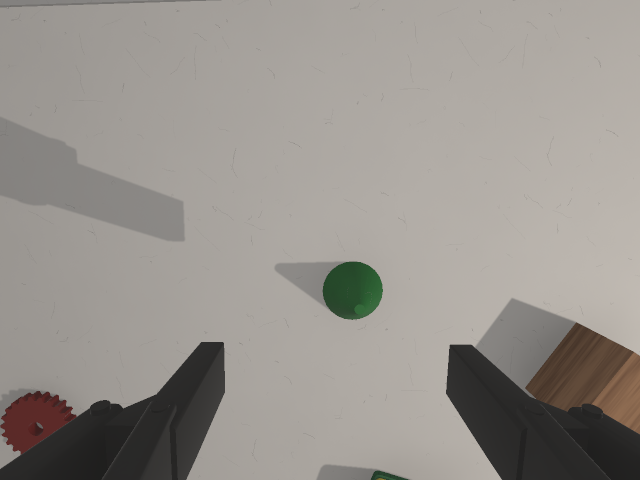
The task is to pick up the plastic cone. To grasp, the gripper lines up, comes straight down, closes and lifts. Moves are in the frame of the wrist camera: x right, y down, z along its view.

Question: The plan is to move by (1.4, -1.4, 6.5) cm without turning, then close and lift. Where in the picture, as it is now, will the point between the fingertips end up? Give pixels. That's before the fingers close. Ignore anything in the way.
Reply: (355, 303)

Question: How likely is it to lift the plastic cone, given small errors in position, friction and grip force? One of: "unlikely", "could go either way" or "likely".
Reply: could go either way

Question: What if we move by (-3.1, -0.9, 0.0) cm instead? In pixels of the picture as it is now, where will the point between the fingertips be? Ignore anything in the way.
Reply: (256, 344)

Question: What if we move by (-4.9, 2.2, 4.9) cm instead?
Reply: (239, 378)

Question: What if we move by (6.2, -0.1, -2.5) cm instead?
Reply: (533, 395)

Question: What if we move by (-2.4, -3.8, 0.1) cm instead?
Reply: (274, 270)

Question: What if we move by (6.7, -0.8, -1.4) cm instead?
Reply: (529, 359)

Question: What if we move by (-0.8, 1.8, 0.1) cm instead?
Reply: (316, 413)

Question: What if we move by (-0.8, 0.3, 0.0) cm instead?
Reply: (316, 377)

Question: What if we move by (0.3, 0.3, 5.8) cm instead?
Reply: (337, 337)
